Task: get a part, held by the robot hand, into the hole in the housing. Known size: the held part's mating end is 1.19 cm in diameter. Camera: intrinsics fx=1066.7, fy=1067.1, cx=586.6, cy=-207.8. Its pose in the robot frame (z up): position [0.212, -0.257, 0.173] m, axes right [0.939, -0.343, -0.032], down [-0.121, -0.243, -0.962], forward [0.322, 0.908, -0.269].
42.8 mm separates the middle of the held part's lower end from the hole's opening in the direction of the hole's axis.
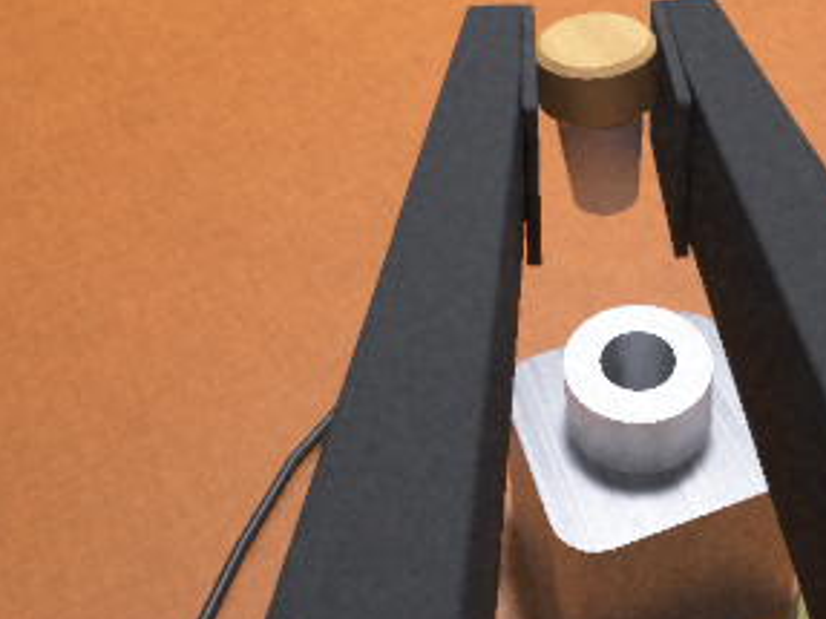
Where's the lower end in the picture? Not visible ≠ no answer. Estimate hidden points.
(605, 193)

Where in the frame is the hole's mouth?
(637, 360)

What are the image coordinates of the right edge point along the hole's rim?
(676, 359)

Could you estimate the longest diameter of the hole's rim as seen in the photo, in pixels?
77 px

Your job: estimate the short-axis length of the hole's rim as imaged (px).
60 px

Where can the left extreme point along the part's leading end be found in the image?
(572, 195)

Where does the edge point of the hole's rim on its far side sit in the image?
(636, 331)

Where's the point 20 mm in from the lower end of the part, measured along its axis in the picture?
(596, 67)

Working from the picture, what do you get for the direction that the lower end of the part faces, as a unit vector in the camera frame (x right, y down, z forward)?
[0.07, 0.96, 0.27]

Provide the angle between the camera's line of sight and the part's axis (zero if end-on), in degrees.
54°

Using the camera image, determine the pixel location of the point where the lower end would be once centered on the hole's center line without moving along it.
(632, 132)

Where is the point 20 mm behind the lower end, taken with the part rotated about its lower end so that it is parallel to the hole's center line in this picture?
(601, 66)

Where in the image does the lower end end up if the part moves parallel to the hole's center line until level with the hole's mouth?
(613, 437)

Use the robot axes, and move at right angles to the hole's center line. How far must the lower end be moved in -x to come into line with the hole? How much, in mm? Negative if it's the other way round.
-9.2

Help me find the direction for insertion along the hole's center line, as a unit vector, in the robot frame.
[0.00, 0.00, -1.00]

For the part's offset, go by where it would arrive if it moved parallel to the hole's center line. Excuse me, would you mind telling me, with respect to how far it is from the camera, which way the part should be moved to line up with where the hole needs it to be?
Farther from the camera

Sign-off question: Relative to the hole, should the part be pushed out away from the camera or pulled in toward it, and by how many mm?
Out away from the camera, 14.9 mm

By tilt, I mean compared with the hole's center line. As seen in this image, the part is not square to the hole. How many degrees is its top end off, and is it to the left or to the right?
2 degrees, to the left

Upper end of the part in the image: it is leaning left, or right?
left

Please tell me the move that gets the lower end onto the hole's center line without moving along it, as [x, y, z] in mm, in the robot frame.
[9.2, 12.4, 0.0]
